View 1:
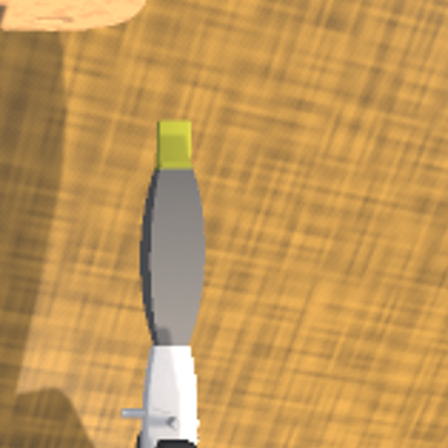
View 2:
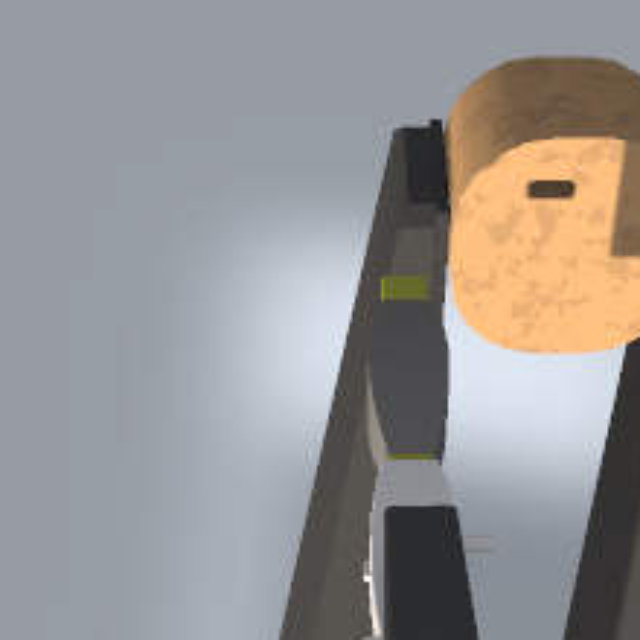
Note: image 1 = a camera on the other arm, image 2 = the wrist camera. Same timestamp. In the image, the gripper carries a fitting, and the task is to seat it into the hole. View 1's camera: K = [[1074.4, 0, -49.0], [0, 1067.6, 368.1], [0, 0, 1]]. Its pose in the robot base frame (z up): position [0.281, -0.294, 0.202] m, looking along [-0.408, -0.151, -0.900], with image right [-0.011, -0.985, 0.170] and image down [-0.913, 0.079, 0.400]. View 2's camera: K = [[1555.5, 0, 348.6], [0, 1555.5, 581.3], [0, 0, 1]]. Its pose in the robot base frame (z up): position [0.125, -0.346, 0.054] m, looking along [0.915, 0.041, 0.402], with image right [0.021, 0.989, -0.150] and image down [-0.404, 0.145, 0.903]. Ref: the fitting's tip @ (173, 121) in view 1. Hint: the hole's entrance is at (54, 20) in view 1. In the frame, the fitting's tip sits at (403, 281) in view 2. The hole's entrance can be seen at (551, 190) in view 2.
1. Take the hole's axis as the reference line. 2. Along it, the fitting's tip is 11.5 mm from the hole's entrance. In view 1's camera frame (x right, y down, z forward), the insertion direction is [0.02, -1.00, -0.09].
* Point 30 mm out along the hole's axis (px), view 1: (47, 279)
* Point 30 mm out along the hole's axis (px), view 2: (595, 386)
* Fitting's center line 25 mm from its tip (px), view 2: (410, 463)
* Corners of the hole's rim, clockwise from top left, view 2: (528, 182), (576, 182), (574, 198), (527, 198)
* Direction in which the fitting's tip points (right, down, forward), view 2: [0.01, -0.68, 0.73]
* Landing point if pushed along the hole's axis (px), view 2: (398, 213)
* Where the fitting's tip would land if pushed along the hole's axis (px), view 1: (177, 19)
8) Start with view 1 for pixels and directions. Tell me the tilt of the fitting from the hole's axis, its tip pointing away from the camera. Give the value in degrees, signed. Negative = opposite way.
0
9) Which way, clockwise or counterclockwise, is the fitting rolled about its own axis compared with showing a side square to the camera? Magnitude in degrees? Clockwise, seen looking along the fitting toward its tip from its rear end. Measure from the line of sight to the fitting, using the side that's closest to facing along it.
Hard to tell from this view: somewhere between 35 deg clockwise and 5 deg counterclockwise. I'd look again from closer, or from another side.
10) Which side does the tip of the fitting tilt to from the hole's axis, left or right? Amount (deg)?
Left, 1 deg
